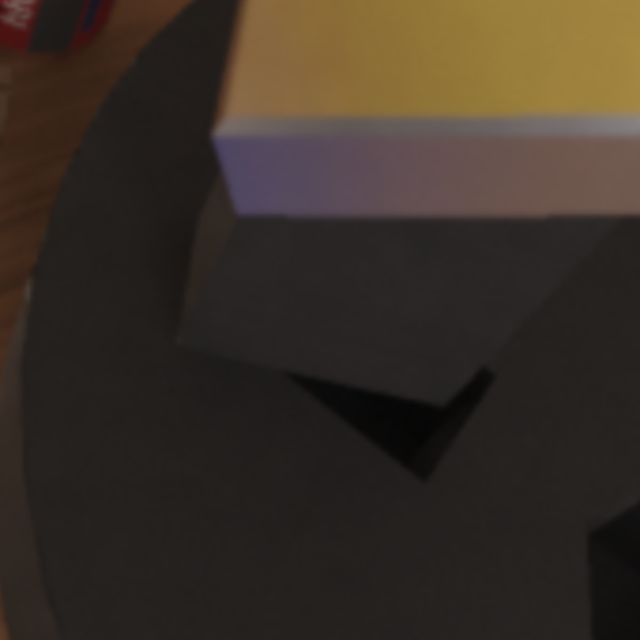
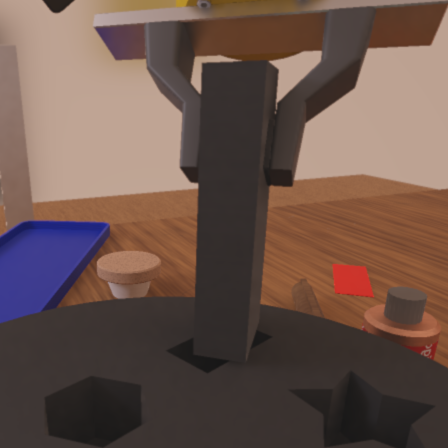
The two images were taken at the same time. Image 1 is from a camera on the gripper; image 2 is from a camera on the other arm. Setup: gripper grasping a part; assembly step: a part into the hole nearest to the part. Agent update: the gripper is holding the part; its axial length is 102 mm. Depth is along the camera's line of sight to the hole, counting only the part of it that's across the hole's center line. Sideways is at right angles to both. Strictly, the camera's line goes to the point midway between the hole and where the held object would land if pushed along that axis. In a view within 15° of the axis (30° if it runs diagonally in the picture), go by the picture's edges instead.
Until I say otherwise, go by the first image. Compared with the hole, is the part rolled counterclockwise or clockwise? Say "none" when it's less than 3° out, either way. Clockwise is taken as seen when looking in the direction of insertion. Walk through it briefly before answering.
Across its tip, its midline runs from (187, 281) to (446, 344)
Matched to the hole, that would run from (213, 229) to (428, 397)
So it's rolled about 29° counterclockwise
=> counterclockwise
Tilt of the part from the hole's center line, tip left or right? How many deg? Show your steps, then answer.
Tip at (319, 314)
20 mm back along its center line: (366, 243)
If it were straight, that would be at (372, 244)
The difference has a component of 4.4 px left
At about 7.84 px/mm, that's 4.4 / 7.84 = 0.6 mm
Its rear end leans asin(0.6 / 20) = 2° that way, so its tip points right
=> 2° right
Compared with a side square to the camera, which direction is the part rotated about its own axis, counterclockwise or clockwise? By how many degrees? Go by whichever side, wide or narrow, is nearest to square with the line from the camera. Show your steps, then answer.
Across its tip, its midline runs from (187, 281) to (446, 344)
Square to the camera, that would run from (206, 237) to (434, 389)
So it's rolled about 24° counterclockwise
=> 24° counterclockwise
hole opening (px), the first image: (349, 339)
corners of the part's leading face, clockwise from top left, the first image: (197, 221), (448, 285), (444, 405), (176, 344)
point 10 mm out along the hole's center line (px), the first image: (375, 307)
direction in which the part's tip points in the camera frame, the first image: [-0.43, 0.60, 0.68]
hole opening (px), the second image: (220, 343)
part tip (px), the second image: (228, 336)
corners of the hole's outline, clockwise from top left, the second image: (165, 350), (231, 319), (272, 336), (207, 373)
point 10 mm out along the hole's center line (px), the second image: (221, 321)
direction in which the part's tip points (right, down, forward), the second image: [0.01, 0.94, 0.34]
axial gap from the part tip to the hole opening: 0.9 mm
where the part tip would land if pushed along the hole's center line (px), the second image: (228, 338)
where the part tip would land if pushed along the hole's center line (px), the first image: (317, 317)
